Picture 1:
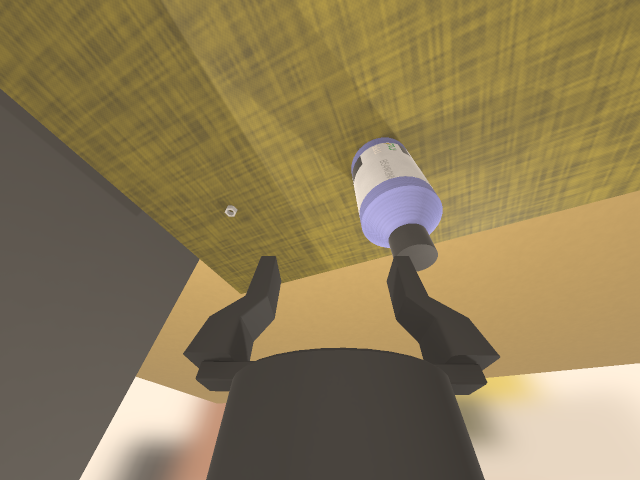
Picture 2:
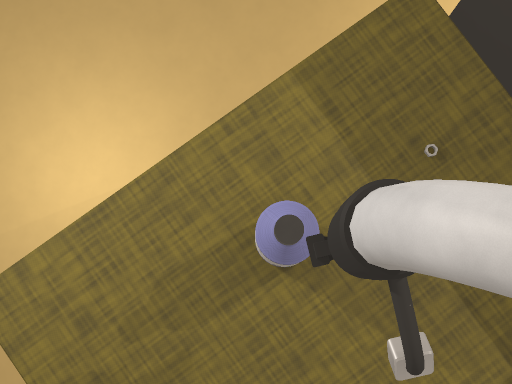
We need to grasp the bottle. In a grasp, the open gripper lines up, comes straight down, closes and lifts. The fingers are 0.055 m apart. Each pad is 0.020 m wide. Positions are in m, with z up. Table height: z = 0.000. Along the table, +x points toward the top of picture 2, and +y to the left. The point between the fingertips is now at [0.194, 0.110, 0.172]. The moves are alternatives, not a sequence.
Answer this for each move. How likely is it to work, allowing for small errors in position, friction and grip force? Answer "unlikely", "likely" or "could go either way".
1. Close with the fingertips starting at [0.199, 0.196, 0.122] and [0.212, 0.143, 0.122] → likely
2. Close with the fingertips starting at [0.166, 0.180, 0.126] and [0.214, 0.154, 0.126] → could go either way
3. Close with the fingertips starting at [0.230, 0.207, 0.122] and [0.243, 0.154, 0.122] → unlikely
